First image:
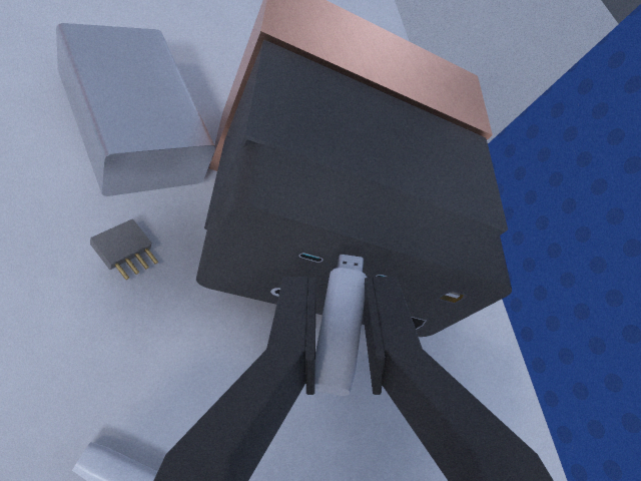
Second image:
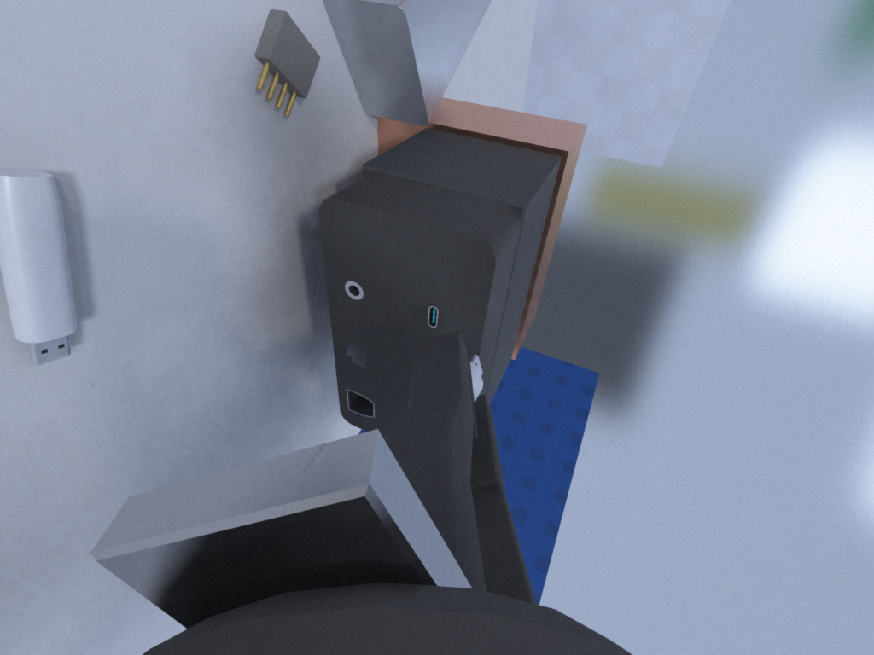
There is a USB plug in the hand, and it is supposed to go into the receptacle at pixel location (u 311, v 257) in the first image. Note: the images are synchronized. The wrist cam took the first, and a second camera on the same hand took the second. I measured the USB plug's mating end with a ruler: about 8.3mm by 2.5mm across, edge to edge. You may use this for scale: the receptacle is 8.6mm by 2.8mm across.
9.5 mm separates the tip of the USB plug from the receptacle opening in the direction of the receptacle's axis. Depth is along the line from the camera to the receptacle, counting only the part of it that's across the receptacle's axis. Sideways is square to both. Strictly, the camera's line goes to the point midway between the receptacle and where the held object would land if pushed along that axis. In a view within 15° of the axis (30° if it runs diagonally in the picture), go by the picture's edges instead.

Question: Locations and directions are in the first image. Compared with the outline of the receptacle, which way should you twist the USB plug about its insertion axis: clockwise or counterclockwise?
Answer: Twist it clockwise.

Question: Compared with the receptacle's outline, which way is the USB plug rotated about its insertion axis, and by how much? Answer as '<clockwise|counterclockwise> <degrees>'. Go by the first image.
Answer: counterclockwise 25

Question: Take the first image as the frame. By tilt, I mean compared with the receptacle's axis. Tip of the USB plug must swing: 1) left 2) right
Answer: 1

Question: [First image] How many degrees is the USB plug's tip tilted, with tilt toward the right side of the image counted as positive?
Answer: 7°

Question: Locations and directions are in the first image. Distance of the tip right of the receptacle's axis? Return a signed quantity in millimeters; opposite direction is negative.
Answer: +14.1

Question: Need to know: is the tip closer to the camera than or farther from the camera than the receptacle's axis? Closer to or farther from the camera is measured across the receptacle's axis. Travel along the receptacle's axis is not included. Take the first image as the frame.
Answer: closer

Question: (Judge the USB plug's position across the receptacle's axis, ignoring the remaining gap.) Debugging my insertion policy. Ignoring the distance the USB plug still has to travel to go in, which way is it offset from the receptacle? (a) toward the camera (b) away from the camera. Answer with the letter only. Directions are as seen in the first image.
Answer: a
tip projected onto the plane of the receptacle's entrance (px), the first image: (351, 233)
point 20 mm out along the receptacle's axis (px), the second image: (407, 350)
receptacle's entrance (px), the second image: (432, 316)
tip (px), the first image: (351, 257)
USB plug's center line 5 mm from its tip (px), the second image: (472, 372)
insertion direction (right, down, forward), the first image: [0.04, -0.83, 0.55]
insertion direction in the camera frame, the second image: [0.40, -0.57, 0.72]
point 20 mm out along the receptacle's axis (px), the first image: (308, 306)
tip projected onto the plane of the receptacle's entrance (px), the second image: (486, 347)
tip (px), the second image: (477, 364)

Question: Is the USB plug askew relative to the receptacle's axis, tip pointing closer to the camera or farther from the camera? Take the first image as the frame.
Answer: farther

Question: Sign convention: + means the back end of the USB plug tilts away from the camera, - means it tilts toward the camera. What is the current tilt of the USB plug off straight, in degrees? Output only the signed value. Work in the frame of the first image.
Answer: -3
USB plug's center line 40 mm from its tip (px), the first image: (333, 375)
